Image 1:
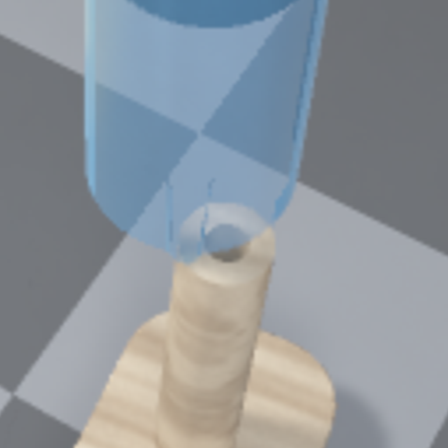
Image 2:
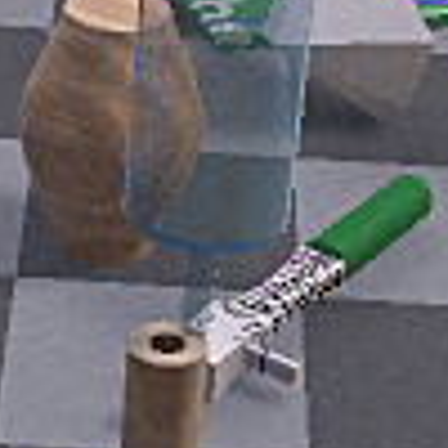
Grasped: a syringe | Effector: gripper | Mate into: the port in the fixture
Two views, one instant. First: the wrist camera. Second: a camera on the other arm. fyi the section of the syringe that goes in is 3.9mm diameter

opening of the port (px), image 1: (226, 242)
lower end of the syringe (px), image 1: (184, 248)
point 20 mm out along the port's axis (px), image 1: (247, 117)
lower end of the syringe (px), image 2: (194, 330)
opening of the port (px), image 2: (167, 343)
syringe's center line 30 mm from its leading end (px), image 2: (218, 88)
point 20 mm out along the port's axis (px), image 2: (180, 188)
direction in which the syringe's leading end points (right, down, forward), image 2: [-0.06, 0.84, 0.54]
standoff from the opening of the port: 0.2 mm
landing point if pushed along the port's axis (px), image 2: (194, 331)
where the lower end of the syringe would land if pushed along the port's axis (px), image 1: (184, 250)

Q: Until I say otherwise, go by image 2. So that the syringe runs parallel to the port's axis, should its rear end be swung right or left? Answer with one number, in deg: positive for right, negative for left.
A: -0.5

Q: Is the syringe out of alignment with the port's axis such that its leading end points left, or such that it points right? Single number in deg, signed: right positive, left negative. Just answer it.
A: -0.5

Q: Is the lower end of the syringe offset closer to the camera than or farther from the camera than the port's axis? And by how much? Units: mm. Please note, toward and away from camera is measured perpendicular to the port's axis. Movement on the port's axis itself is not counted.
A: farther, 2.9 mm

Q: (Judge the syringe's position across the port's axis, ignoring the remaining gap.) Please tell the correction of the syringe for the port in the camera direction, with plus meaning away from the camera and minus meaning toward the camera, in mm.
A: -2.9 mm

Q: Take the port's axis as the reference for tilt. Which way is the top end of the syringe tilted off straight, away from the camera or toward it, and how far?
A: Away from the camera, 2.3 degrees

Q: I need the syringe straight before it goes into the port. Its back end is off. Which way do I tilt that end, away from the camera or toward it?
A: Toward the camera.

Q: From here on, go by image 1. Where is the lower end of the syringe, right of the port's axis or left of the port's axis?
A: left

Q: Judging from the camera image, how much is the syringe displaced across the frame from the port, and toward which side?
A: 3.8 mm toward the left
